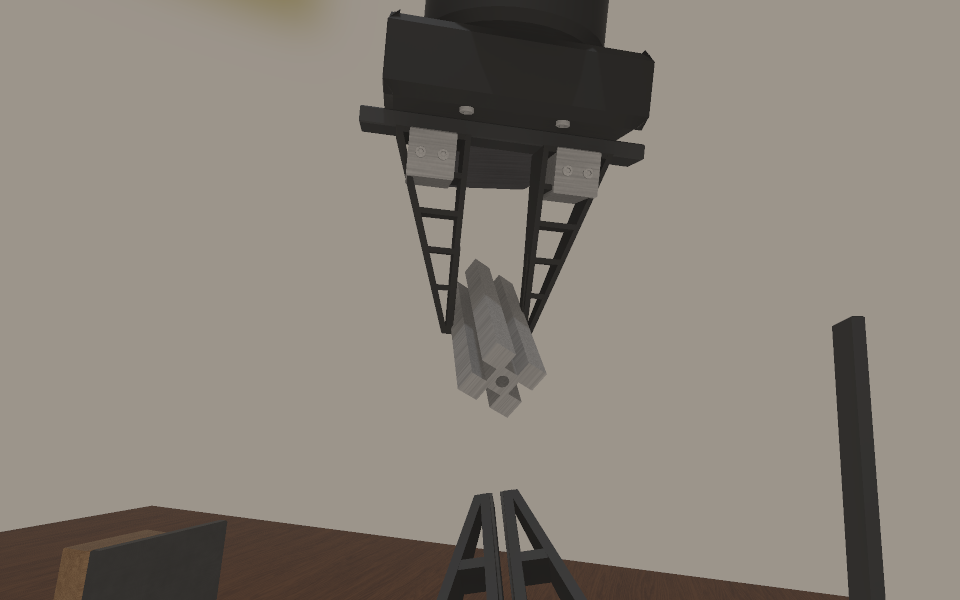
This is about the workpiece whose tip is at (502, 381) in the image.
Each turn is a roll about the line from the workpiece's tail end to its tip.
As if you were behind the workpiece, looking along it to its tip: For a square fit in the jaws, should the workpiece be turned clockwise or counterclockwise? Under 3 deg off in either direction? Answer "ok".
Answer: Clockwise
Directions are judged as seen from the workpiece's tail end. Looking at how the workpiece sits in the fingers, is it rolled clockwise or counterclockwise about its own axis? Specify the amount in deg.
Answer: Counterclockwise, 29 deg
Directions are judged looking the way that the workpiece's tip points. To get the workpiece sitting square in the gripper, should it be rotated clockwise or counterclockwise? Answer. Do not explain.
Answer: Clockwise
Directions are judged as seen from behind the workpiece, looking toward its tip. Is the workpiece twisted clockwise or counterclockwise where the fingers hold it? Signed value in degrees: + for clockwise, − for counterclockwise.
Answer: -29
